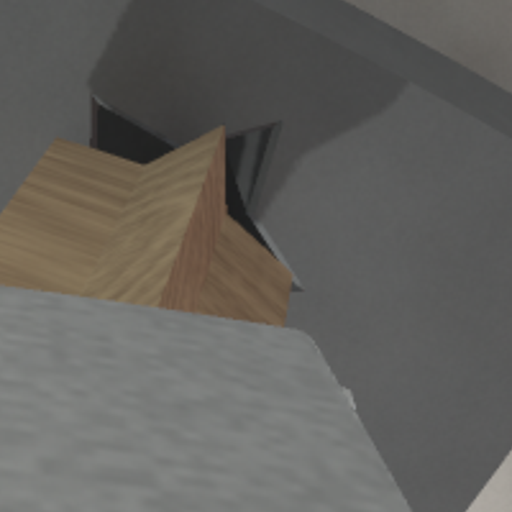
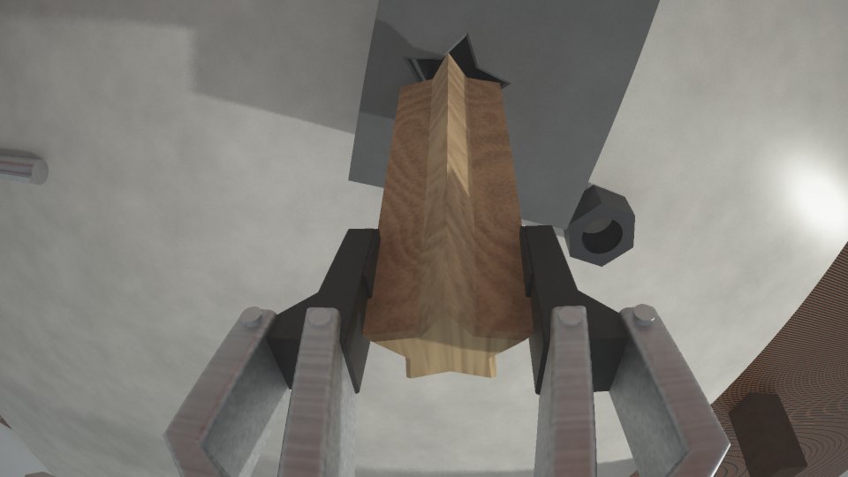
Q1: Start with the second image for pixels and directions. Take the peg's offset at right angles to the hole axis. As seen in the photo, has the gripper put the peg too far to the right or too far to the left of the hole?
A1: It has put it too far to the left.
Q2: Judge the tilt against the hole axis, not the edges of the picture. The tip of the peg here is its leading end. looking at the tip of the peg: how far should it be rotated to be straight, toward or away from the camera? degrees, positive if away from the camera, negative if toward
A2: +13°
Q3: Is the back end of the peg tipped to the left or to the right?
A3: right
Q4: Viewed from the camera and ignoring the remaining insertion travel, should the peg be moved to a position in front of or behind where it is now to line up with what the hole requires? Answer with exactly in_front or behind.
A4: in_front
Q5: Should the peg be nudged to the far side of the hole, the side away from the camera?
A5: No
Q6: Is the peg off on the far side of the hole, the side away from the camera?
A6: Yes
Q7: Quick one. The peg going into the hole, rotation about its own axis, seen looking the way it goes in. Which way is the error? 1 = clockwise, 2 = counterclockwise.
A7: 2
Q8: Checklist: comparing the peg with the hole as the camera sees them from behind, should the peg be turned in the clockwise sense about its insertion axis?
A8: Yes
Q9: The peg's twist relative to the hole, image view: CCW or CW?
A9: CCW
